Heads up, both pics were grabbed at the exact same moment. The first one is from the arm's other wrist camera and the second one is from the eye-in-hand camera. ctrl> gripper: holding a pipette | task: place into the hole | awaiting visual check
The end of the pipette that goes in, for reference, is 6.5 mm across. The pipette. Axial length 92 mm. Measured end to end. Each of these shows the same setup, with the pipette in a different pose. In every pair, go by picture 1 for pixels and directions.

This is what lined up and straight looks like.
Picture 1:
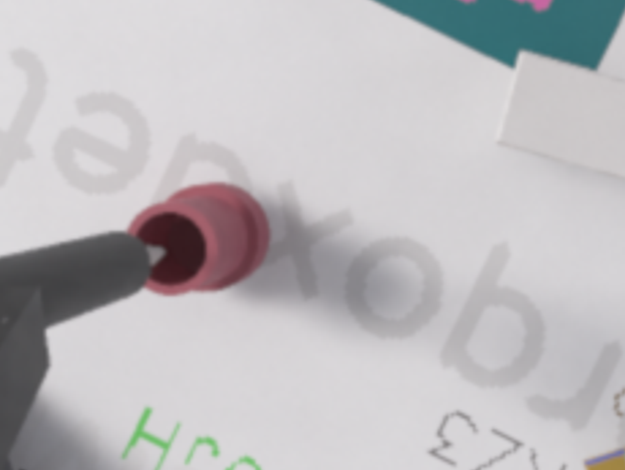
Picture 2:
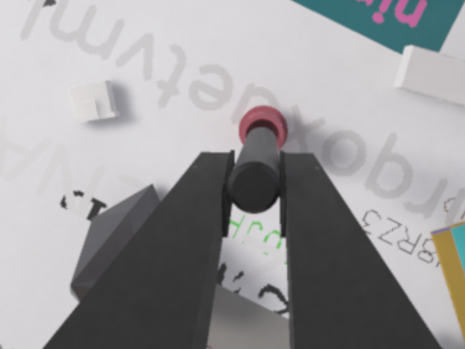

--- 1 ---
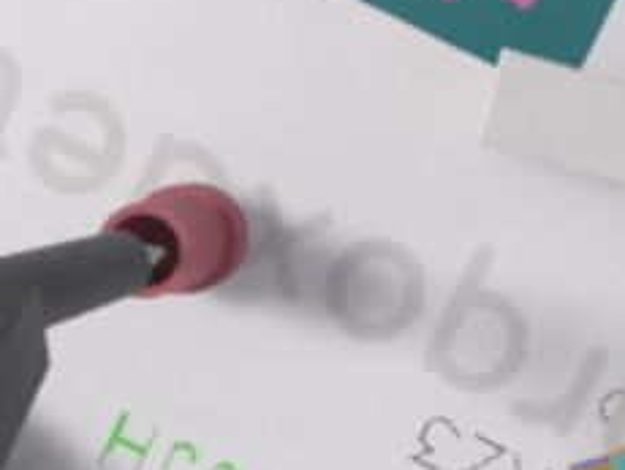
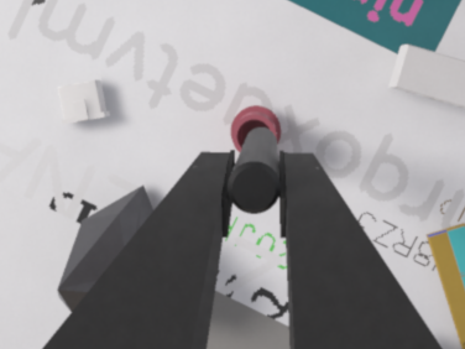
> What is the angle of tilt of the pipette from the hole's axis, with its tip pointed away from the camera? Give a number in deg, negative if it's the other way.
0
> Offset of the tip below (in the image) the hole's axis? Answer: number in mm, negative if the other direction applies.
1
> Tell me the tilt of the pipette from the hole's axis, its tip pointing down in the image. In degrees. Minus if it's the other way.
0
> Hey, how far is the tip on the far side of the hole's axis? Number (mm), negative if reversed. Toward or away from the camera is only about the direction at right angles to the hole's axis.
-3
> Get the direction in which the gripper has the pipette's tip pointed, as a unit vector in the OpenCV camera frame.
[0.02, -0.05, 1.00]
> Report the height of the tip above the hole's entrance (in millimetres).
0 mm

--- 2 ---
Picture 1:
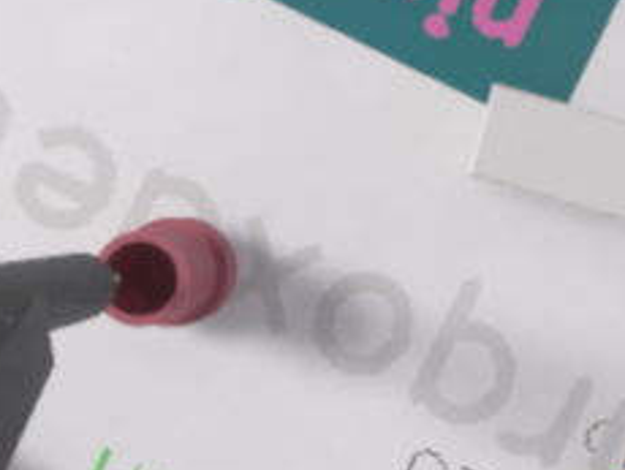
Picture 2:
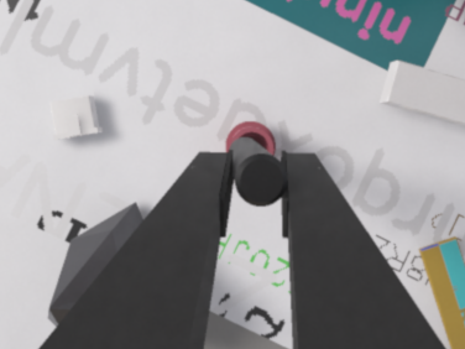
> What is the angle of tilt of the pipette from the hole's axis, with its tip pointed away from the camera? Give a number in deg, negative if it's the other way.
2
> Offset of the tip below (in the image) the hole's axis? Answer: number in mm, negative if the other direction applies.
-1
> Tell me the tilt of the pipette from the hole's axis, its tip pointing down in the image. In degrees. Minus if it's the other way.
-1
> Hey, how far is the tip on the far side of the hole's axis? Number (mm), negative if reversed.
3
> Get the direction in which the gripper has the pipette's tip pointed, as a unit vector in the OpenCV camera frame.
[-0.07, 0.01, 1.00]
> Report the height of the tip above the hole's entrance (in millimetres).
1 mm
